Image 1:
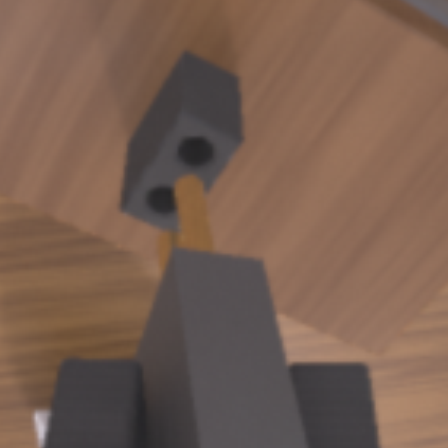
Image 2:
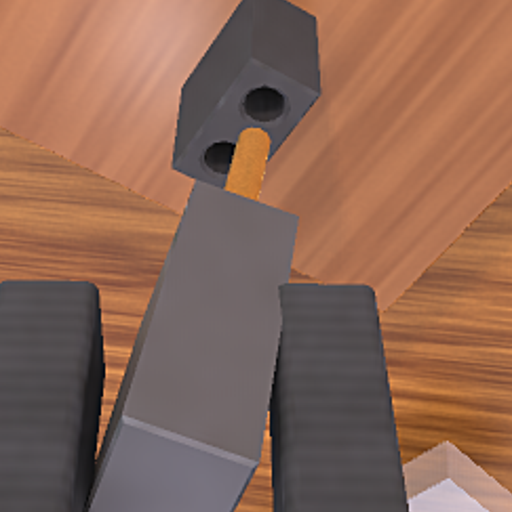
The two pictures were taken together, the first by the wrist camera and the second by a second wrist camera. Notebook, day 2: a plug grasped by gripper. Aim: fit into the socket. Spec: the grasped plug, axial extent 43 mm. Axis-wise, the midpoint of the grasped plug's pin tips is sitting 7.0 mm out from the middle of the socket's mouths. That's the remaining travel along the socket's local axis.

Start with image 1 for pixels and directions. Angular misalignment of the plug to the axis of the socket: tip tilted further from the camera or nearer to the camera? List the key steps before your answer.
If it were straight, the plug would be seen about 36° from end-on
It's seen about 40° from end-on
Its tail end leans 40 - 36 = 4° further from the camera, so its tip points nearer to the camera
So: nearer

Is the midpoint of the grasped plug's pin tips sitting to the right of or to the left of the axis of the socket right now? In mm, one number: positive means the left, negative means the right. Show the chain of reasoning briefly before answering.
Tip at (179, 214), socket at (179, 178)
Gap along the axis ≈ 7.0 mm
Pushed straight in, it lands at (180, 179)
Its miss has a component of 1.0 px to the right
Scale that way ≈ 8.36 px/mm
Offset = 1.0 / 8.36 = 0.1 mm
So: -0.1

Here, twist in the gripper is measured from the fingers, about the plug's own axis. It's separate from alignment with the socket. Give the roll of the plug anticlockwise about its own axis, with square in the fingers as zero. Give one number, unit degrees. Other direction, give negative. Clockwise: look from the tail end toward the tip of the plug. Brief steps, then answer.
Across its tip, its midline runs from (166, 212) to (191, 215)
Square in the fingers, that would run from (166, 215) to (192, 212)
So it's rolled about 17° clockwise
So: -17

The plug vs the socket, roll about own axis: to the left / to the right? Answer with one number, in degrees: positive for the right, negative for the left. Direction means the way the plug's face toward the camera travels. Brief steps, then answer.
Across its tip, its midline runs from (166, 212) to (191, 215)
Matched to the socket, that would run from (167, 209) to (190, 218)
So it's rolled about 13° to the left
So: -13

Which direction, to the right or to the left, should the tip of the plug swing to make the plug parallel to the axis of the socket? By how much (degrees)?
right, 7°

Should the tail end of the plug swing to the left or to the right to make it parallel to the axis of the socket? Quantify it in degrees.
left, 7°
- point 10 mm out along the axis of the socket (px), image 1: (177, 228)
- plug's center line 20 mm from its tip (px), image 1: (198, 344)
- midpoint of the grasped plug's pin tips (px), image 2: (241, 173)
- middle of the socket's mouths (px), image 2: (243, 134)
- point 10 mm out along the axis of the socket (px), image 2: (241, 193)
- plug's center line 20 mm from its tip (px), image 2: (208, 302)
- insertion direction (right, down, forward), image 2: [0.05, -0.59, 0.80]
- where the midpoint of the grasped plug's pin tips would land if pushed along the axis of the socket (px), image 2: (242, 133)

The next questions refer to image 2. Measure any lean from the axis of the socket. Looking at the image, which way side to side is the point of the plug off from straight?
Right

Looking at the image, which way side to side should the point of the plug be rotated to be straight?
Left
